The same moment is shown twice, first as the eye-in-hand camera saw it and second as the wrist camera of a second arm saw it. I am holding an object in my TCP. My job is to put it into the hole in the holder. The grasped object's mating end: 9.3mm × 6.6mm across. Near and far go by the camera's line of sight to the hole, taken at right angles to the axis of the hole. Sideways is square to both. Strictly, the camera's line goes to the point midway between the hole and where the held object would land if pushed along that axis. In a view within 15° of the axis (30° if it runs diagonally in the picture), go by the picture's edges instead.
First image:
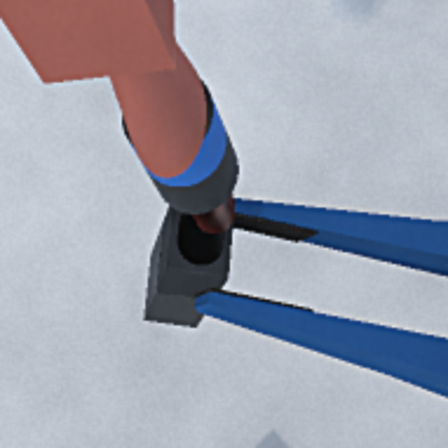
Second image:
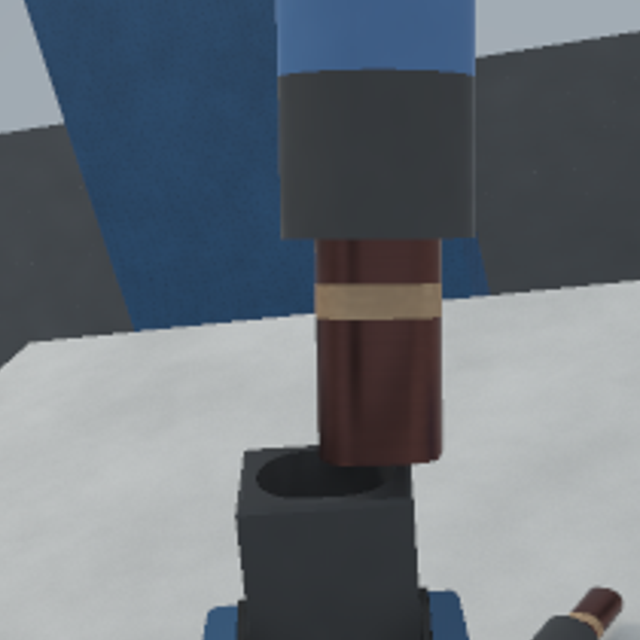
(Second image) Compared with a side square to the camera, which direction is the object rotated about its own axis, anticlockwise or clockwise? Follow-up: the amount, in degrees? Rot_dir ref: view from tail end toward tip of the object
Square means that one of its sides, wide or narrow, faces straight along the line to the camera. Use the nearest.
anticlockwise, 8°
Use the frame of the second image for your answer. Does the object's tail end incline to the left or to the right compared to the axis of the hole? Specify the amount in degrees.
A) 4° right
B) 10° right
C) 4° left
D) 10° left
A
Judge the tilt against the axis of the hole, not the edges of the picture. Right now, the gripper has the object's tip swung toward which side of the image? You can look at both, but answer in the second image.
Left
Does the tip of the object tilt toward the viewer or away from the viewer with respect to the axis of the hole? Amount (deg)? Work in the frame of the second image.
toward, 18°
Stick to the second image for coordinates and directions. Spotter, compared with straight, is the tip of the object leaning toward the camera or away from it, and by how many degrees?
Toward the camera, 18°
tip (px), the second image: [380, 458]
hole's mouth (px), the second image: [325, 472]
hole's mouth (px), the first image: [201, 234]
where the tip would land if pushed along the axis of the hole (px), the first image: [213, 210]
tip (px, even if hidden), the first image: [214, 207]
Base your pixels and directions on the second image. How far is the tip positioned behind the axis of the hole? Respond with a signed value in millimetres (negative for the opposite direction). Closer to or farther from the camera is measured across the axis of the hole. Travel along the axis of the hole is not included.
-2
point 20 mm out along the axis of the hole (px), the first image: [217, 200]
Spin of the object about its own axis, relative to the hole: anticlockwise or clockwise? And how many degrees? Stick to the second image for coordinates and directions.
anticlockwise, 8°
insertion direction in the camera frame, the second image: [0.05, 0.90, 0.44]
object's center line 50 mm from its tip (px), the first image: [148, 74]
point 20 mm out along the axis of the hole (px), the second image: [302, 218]
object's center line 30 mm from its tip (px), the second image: [376, 42]
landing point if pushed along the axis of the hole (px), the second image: [382, 479]
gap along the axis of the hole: 2 mm
